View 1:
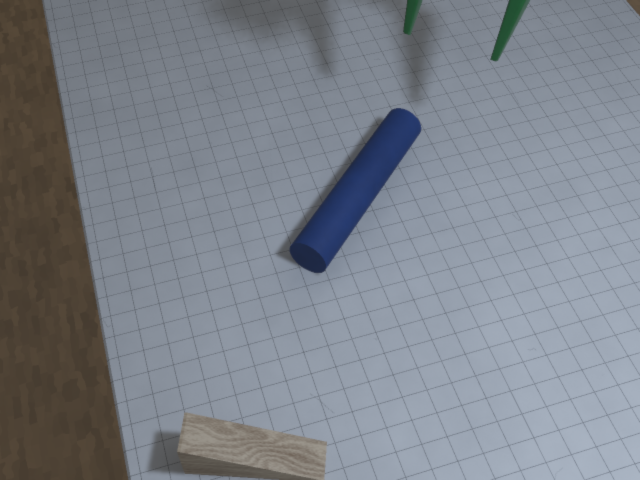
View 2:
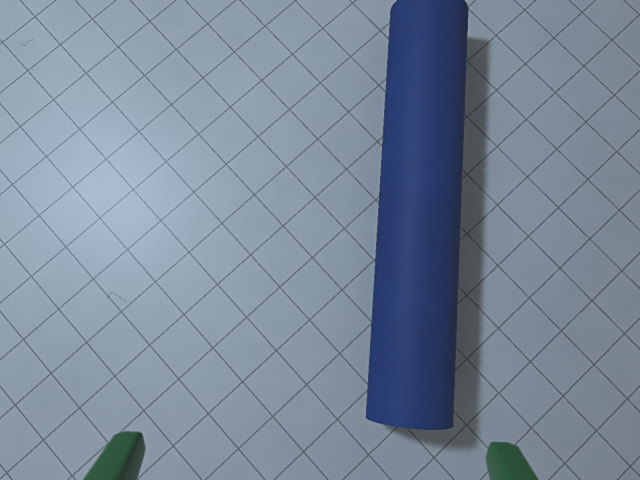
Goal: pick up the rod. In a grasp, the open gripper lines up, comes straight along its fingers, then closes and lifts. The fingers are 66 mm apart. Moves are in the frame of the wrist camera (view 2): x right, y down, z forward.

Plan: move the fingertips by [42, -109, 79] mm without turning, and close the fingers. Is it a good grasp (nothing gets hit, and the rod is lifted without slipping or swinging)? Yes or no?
No

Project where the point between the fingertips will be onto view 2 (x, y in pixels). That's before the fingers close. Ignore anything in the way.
[442, 34]

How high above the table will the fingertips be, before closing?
62 mm

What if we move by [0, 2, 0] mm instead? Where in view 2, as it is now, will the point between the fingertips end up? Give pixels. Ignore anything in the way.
[315, 455]
